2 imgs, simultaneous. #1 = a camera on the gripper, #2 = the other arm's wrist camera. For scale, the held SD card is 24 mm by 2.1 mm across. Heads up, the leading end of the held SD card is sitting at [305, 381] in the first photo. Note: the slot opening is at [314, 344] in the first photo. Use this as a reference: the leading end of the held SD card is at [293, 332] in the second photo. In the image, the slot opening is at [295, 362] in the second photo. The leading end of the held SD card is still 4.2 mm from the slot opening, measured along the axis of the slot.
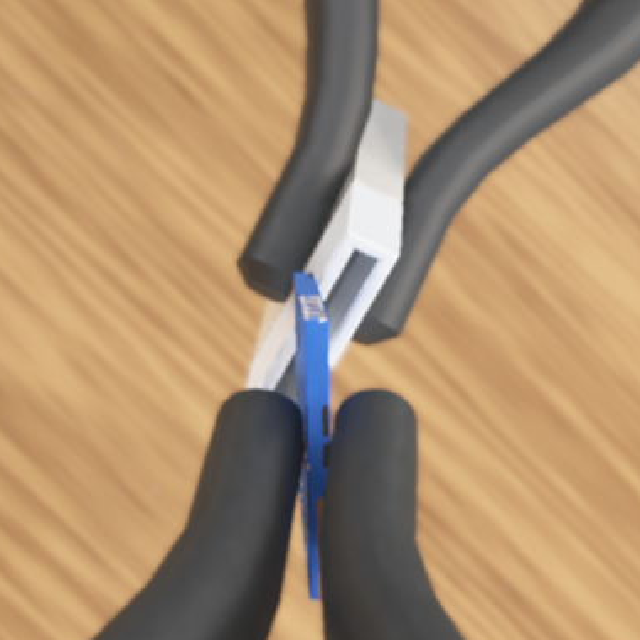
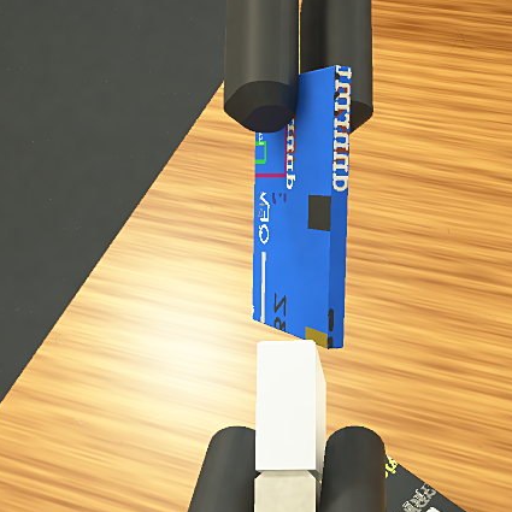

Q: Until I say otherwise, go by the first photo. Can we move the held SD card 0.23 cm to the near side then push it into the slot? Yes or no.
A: No. Tilt the held SD card's back end 4° left and 21° to the far side, pivoting on its leading end. Roll it 28° clockwise, as seen from its back end. Then make that move, and push it straight in.
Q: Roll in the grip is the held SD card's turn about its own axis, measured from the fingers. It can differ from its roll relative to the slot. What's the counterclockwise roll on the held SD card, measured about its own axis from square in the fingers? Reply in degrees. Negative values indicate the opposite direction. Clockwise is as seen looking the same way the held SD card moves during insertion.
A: 1
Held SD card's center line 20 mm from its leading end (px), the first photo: [313, 426]
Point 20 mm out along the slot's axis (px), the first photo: [297, 448]
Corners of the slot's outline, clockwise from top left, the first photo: [353, 249], [378, 261], [278, 432], [254, 421]
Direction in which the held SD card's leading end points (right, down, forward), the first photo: [-0.12, -0.07, 0.99]
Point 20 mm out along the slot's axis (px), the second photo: [296, 209]
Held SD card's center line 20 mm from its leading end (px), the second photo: [297, 174]
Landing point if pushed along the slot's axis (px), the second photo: [293, 365]
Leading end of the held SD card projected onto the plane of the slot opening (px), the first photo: [309, 361]
